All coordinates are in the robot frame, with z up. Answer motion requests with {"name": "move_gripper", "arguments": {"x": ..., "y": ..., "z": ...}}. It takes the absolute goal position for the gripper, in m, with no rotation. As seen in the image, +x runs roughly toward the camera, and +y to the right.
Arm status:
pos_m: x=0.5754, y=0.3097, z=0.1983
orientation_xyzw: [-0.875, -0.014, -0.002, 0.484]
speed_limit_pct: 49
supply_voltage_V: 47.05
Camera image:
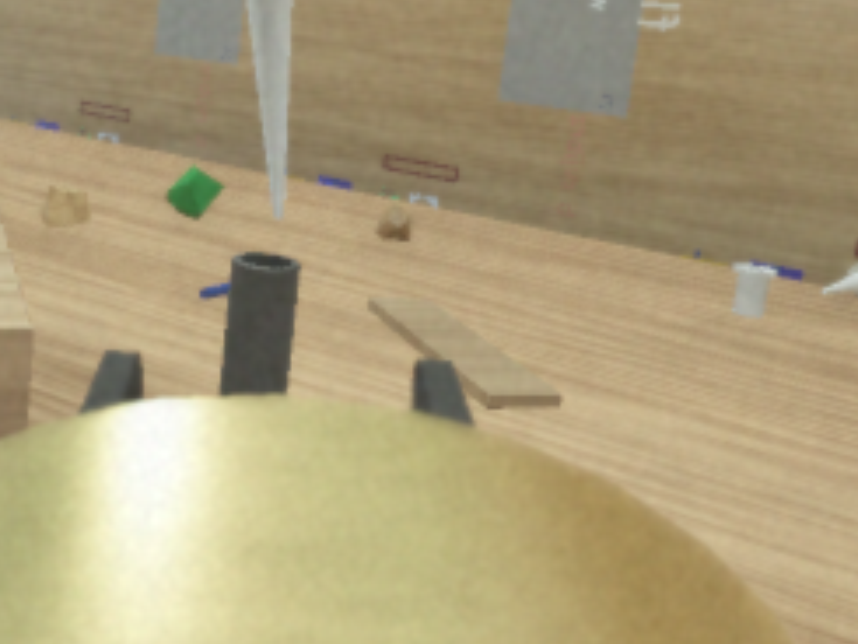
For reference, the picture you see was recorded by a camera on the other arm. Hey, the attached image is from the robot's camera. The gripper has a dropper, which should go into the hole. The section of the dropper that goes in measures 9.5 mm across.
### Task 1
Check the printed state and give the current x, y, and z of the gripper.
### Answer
x=0.5754, y=0.3097, z=0.1983
